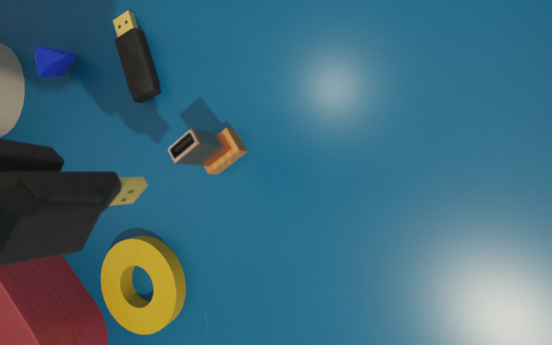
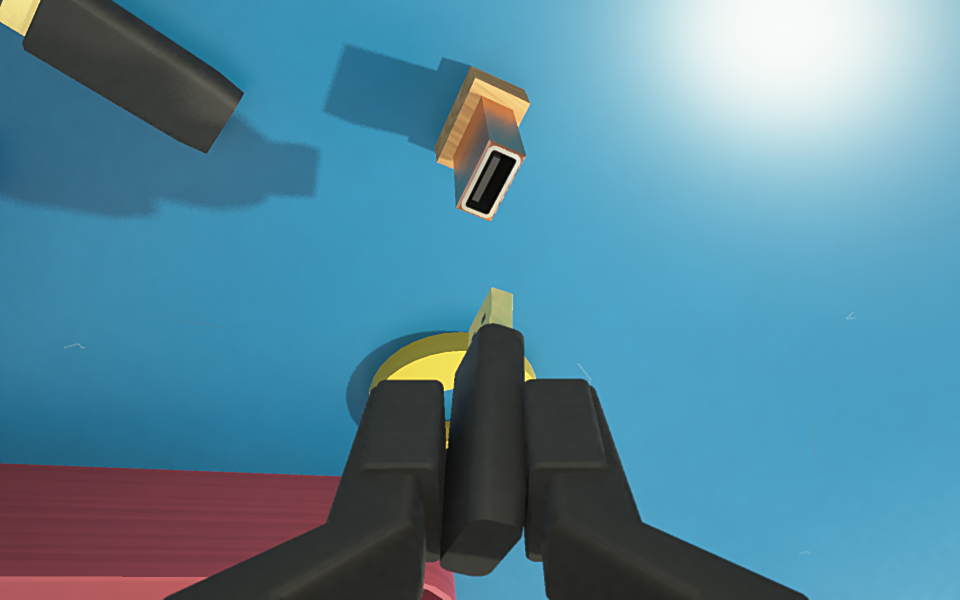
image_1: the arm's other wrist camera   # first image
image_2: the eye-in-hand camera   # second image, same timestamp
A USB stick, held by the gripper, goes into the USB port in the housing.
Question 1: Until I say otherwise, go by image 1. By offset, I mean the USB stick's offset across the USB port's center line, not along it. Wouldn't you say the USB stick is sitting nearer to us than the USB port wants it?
No

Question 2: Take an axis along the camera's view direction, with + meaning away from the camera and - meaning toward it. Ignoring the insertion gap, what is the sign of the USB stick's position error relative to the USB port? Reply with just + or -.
+

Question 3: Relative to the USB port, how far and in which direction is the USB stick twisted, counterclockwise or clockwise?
It's twisted 4° counterclockwise.

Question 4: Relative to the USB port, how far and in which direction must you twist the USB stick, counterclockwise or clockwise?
Twist it 4° clockwise.

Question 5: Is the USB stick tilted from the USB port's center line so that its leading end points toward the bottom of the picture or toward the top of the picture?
up

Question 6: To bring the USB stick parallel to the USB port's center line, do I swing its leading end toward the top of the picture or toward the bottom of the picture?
down

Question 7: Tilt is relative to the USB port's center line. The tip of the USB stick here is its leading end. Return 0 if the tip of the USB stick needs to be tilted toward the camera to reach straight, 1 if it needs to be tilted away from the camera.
1

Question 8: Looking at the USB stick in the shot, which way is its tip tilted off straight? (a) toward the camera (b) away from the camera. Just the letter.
a

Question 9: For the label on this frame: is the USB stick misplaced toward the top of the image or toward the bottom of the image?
Bottom

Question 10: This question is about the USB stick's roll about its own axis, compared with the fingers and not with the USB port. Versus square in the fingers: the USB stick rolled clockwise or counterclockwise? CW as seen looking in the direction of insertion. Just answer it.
clockwise

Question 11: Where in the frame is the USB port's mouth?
[182, 145]

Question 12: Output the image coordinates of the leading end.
[138, 190]

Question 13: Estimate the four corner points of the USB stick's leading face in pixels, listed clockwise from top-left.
[143, 176], [148, 185], [132, 203], [128, 194]

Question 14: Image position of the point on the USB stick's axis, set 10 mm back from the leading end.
[114, 191]

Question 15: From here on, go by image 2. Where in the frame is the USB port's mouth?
[490, 183]

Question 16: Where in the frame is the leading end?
[490, 311]

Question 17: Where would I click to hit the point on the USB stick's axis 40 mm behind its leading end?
[482, 493]

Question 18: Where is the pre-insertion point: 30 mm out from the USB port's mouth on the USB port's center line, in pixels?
[503, 268]

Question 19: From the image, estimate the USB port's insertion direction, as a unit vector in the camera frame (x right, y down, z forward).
[-0.05, -0.58, 0.81]

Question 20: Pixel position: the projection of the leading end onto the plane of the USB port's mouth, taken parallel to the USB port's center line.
[486, 279]

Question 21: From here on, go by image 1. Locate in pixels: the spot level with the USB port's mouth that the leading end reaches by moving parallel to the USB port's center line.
[159, 189]
